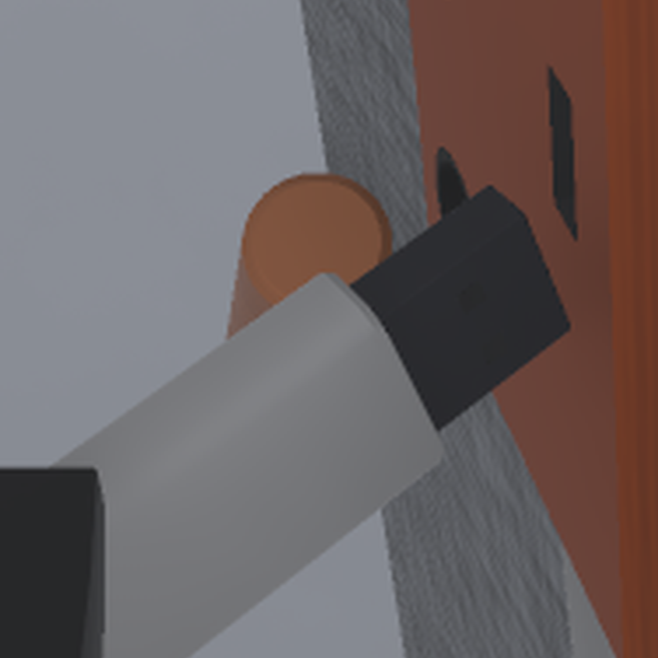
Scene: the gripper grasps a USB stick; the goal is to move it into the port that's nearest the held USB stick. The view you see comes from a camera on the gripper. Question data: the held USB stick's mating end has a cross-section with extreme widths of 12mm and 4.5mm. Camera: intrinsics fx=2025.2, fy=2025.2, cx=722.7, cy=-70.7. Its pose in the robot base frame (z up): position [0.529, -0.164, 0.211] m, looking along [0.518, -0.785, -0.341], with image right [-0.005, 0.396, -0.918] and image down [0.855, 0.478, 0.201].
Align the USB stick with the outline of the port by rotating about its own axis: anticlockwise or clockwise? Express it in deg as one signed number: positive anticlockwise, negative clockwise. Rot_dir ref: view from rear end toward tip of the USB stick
-1

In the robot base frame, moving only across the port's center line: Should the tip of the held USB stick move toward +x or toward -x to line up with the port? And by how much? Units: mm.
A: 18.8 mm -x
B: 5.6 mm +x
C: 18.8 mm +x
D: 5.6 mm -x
D

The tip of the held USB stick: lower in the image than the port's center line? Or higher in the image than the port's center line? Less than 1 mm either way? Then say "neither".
Lower

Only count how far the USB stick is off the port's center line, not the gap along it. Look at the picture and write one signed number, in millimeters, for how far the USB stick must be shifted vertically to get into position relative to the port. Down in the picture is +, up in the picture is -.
-6.3 mm

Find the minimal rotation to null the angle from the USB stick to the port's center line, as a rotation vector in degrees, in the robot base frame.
[15, -15, 0]

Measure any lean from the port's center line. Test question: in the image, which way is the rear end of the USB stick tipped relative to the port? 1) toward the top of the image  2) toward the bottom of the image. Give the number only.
2

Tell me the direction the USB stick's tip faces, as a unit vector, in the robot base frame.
[-0.25, -0.26, -0.93]

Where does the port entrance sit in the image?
(562, 153)

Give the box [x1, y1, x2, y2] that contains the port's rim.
[547, 61, 577, 245]

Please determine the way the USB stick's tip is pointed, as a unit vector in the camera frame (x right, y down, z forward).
[0.75, -0.53, 0.39]

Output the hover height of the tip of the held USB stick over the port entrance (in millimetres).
3.5

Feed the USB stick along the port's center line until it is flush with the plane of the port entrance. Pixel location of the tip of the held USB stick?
(580, 243)

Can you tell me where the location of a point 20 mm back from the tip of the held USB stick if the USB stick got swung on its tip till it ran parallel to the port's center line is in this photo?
(241, 335)
